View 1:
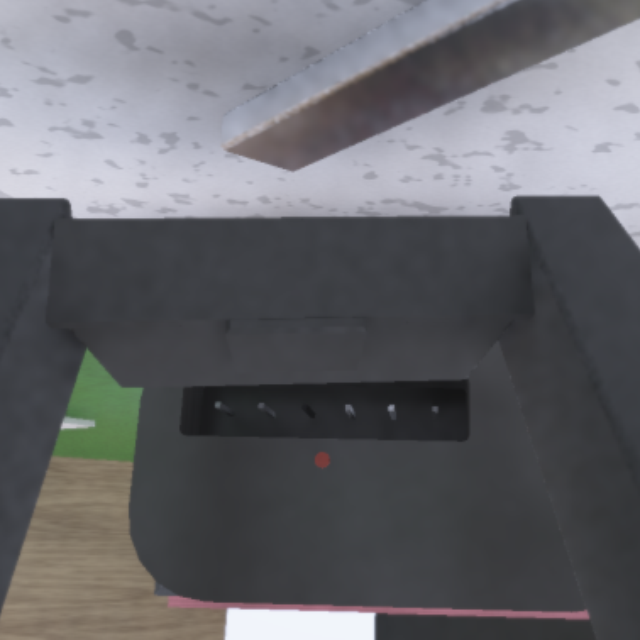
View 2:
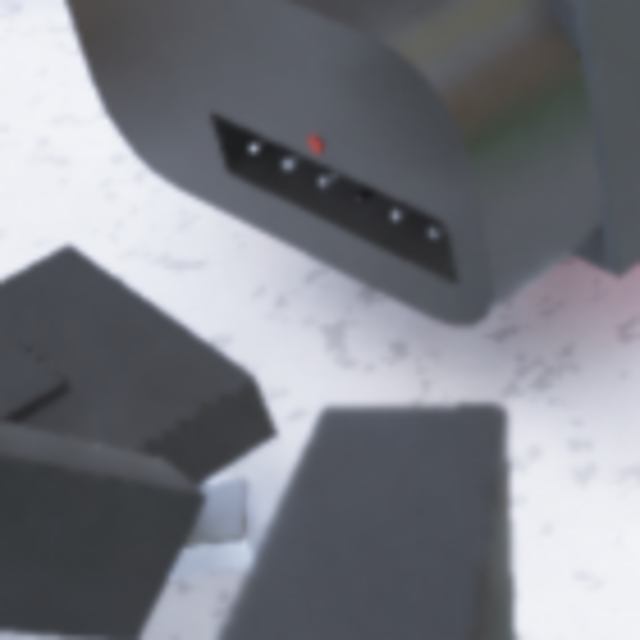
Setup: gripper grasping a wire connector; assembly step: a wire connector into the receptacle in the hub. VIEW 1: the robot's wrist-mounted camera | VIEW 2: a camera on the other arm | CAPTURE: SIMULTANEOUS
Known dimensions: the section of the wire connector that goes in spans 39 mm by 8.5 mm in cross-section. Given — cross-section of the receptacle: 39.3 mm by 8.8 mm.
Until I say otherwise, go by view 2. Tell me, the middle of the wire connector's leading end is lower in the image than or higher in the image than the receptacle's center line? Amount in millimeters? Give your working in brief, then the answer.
Leading end at (170, 334), receptacle at (330, 196)
Gap along the axis ≈ 24.6 mm
Pushed straight in, it lands at (341, 222)
Its miss has a component of 27.9 px toward the bottom of the picture
Scale that way ≈ 8.97 px/mm
Offset = 27.9 / 8.97 = 3.1 mm
=> 3.1 mm lower

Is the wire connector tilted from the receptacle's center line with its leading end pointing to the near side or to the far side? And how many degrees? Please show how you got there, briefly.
Leading end at (170, 334)
10 mm back along its center line: (88, 382)
If it were straight, that would be at (94, 384)
The difference has a component of 4.4 px to the far side
At about 3.38 px/mm, that's 4.4 / 3.38 = 1.3 mm
Its rear end leans asin(1.3 / 10) = 7° that way, so its leading end points to the near side
=> 7 degrees to the near side

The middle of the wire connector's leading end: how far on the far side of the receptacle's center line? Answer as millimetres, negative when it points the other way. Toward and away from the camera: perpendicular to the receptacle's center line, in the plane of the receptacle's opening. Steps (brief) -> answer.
Leading end at (170, 334), receptacle at (330, 196)
Gap along the axis ≈ 24.6 mm
Pushed straight in, it lands at (341, 222)
Its miss has a component of 6.5 px to the far side
Scale that way ≈ 4.18 px/mm
Offset = 6.5 / 4.18 = 1.6 mm
=> 1.6

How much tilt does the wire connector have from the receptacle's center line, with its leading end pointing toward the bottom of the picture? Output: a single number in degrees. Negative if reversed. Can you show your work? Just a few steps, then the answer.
Leading end at (170, 334)
10 mm back along its center line: (88, 382)
If it were straight, that would be at (94, 384)
The difference has a component of 4.0 px toward the top of the picture
At about 9.84 px/mm, that's 4.0 / 9.84 = 0.4 mm
Its rear end leans asin(0.4 / 10) = 2° that way, so its leading end points toward the bottom of the picture
=> 2

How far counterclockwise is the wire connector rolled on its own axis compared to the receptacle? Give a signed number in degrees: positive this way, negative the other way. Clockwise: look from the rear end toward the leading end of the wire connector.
4

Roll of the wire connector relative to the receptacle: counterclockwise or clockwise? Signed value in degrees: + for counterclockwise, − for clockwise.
4
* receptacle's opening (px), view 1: (324, 405)
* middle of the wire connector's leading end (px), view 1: (296, 346)
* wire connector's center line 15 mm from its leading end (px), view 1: (296, 311)
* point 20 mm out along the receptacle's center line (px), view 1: (307, 383)
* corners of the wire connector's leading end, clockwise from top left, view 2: (67, 239), (257, 374), (282, 437), (95, 298)
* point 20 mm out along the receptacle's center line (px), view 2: (192, 285)
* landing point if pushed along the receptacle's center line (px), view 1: (320, 380)
